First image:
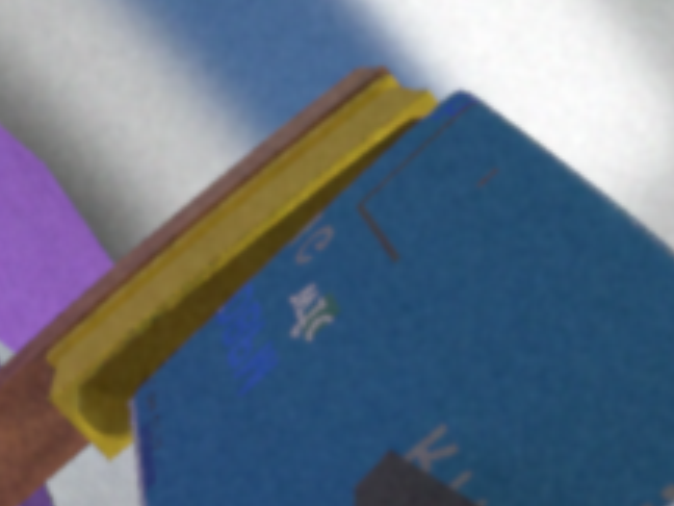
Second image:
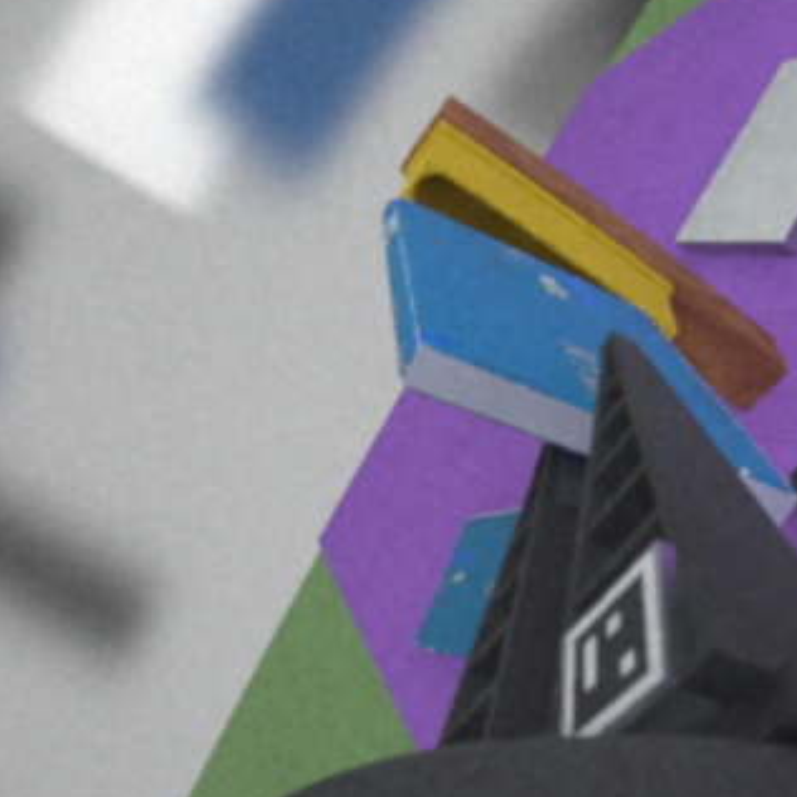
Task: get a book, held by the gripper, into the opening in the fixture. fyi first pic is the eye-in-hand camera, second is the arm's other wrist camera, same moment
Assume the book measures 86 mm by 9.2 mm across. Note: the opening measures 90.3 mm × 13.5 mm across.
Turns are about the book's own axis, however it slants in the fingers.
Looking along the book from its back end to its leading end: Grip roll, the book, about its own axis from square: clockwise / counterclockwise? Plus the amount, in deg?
clockwise, 1°
